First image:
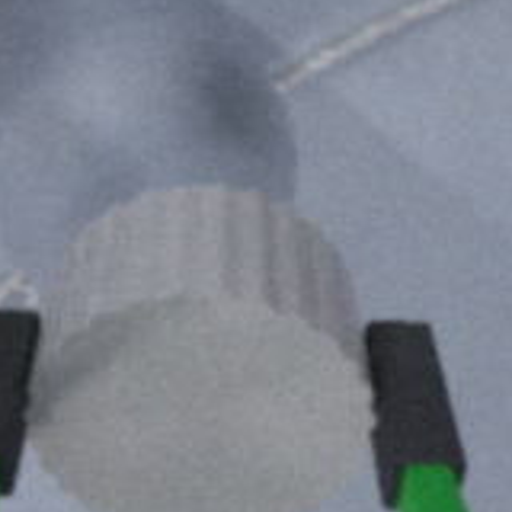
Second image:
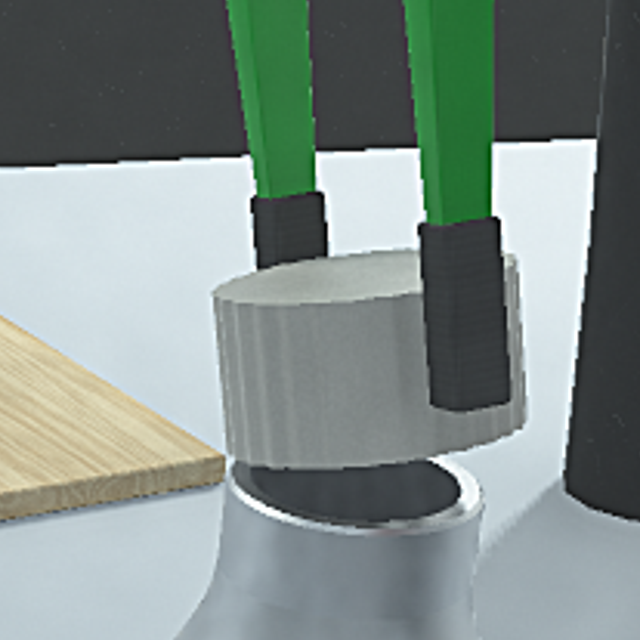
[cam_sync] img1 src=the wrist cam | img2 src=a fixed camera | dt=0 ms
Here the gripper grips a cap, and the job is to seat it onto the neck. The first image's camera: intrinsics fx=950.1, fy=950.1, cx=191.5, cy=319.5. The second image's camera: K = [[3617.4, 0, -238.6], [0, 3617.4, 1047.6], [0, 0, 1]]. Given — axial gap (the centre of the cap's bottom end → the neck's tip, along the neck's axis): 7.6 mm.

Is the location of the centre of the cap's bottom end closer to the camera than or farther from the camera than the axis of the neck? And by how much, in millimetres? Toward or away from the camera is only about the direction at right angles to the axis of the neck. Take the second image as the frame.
farther, 1.1 mm

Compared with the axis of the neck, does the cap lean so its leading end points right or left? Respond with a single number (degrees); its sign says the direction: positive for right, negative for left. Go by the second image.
11.5

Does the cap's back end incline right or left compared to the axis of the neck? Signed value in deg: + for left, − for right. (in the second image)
11.5

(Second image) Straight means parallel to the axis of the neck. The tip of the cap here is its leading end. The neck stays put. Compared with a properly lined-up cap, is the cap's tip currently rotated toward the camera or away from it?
The tip is rotated 9.2° toward the camera.

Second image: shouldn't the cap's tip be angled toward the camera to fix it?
no
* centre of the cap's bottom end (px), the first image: (203, 314)
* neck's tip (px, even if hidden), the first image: (191, 301)
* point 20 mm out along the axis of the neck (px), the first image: (220, 374)
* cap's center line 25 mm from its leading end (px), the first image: (199, 431)
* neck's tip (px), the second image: (355, 480)
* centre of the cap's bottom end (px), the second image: (375, 434)
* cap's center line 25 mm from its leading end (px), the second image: (363, 275)
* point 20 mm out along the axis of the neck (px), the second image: (370, 360)
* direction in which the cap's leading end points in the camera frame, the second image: [0.13, 0.93, 0.34]
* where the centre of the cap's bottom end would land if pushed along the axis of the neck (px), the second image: (370, 479)
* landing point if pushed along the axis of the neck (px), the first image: (192, 288)
